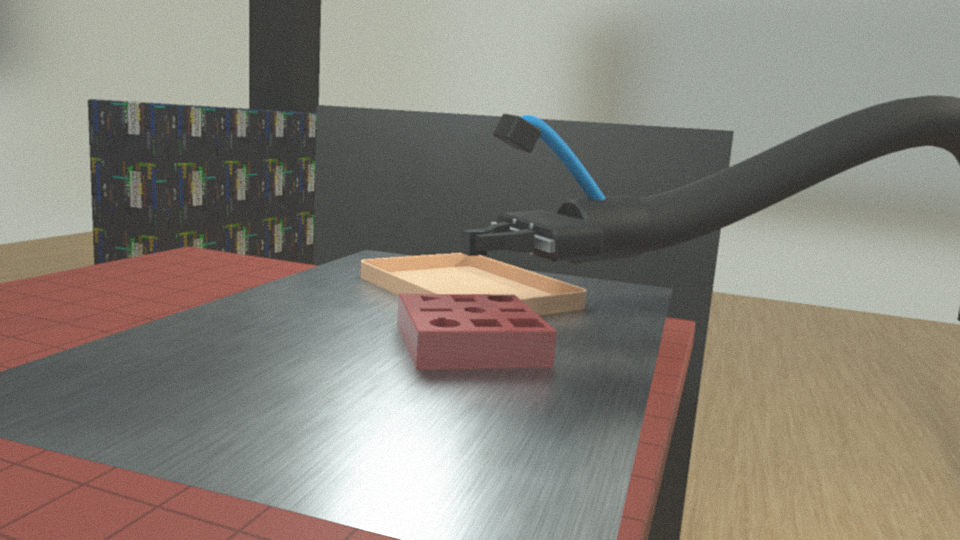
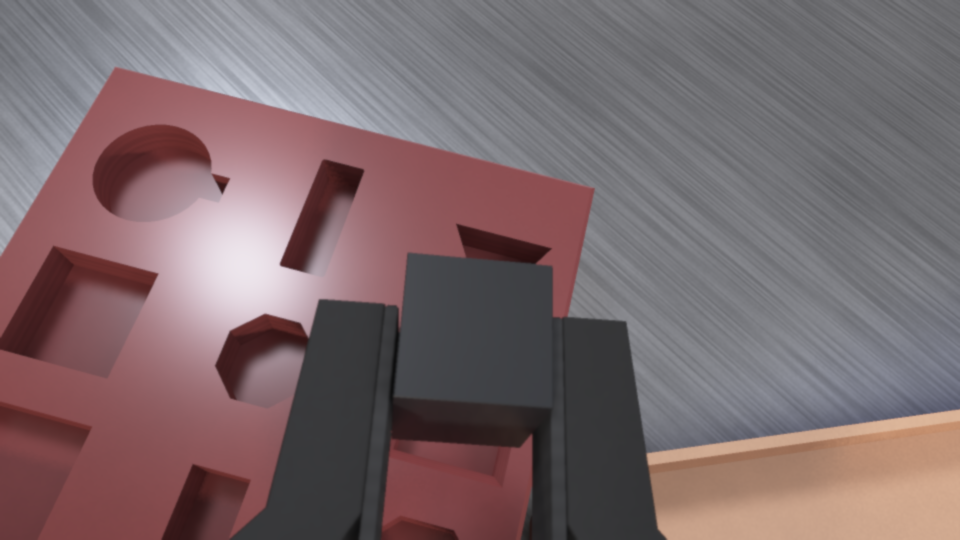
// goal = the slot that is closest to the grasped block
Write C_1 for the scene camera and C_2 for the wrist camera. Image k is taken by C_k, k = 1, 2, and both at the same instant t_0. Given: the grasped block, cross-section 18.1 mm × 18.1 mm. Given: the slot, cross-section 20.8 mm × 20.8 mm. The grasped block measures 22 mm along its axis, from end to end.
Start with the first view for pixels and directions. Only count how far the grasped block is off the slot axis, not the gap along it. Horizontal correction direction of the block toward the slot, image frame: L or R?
L
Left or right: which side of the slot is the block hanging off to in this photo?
right
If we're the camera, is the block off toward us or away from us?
away from us
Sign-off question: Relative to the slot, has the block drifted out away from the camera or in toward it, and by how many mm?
Out away from the camera, 1 mm
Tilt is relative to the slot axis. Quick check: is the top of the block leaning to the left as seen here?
Yes.
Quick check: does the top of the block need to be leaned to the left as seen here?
No.
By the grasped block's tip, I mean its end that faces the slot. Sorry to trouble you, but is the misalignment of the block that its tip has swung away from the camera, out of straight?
No
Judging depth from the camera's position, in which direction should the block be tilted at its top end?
Toward the camera's position
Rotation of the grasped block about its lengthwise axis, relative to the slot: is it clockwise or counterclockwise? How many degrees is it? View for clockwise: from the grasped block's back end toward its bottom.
counterclockwise, 12°
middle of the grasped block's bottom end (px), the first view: (473, 254)
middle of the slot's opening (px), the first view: (465, 298)
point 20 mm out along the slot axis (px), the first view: (466, 277)
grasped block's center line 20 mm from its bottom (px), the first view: (474, 233)
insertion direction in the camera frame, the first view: [-0.06, 0.98, 0.19]
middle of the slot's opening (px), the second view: (457, 410)
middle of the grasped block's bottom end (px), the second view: (459, 381)
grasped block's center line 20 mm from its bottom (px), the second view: (475, 333)
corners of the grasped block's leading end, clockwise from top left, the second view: (402, 318), (521, 328), (519, 448), (391, 439)
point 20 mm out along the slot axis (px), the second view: (462, 384)
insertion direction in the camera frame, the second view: [-0.07, 0.41, 0.91]
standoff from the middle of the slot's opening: 43 mm
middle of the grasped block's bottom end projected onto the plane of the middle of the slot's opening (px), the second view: (449, 438)
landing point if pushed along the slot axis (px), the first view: (471, 298)
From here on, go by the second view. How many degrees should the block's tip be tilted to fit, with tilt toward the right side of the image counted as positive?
3°
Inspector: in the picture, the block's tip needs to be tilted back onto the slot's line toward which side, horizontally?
Right
